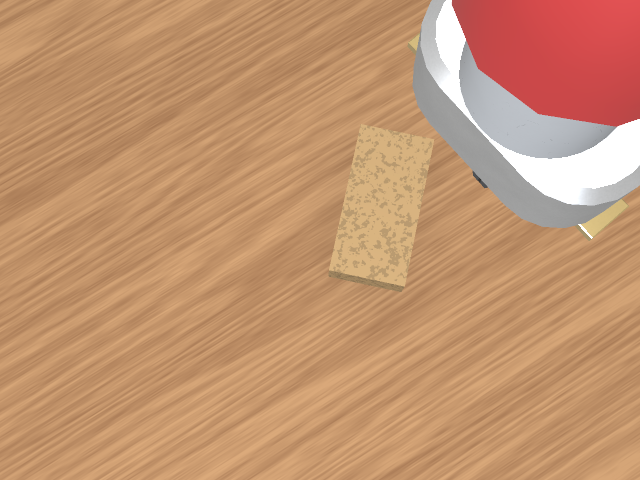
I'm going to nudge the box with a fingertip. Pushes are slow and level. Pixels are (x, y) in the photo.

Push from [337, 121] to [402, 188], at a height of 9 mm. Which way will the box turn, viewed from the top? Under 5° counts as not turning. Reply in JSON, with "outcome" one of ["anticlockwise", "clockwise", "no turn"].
{"outcome": "clockwise"}
